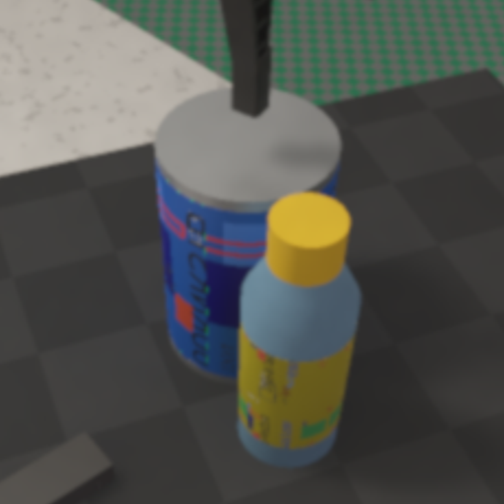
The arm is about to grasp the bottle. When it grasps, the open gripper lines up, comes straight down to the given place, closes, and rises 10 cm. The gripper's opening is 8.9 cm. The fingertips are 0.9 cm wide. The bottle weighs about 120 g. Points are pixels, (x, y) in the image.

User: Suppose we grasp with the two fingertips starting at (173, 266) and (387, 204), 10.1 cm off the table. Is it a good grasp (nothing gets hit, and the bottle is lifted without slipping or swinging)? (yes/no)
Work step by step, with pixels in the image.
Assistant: Way in: clear.
The fingers overlap it by 2.2 cm from their tips.
They meet a corner or a slope.
That's too steep for friction to hold.
Answer: no
